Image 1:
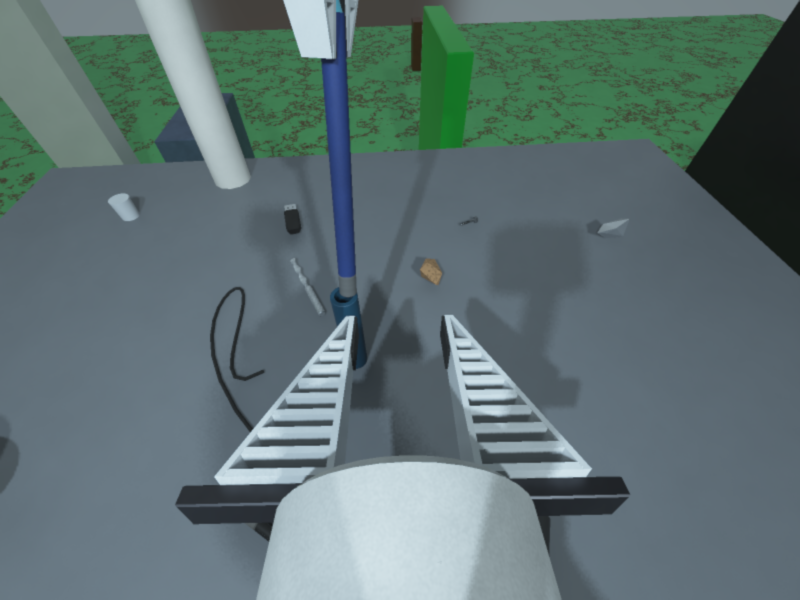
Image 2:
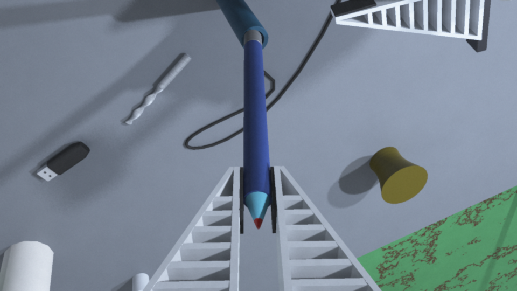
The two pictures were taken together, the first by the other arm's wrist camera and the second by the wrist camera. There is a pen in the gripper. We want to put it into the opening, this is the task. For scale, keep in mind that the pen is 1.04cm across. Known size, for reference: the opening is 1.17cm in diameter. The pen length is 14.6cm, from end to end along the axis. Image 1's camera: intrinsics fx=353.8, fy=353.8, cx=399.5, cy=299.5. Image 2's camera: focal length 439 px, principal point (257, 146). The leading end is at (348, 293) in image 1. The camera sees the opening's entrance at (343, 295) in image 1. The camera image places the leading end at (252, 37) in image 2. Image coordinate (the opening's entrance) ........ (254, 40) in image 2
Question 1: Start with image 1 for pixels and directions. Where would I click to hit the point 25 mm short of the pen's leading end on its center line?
(346, 257)
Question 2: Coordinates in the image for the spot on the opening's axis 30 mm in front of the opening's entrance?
(336, 260)
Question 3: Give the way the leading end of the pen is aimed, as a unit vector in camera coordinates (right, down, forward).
[-0.04, 0.80, 0.59]
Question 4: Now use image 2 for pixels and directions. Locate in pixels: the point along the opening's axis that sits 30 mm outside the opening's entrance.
(269, 62)
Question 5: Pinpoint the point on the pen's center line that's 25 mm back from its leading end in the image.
(253, 57)
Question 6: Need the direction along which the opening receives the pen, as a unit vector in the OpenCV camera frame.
[-0.27, -0.60, 0.76]
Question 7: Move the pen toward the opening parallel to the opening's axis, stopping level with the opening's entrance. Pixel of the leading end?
(252, 36)
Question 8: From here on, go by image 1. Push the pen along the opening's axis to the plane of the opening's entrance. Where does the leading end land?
(348, 294)
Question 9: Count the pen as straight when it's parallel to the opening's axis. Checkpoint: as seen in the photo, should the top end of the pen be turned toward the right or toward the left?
left
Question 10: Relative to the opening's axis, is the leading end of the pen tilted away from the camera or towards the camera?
towards
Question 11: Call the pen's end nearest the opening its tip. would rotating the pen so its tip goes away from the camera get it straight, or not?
yes
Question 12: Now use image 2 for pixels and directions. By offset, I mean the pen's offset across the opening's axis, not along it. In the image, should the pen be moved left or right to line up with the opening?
Right
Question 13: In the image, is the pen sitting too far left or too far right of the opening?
Left
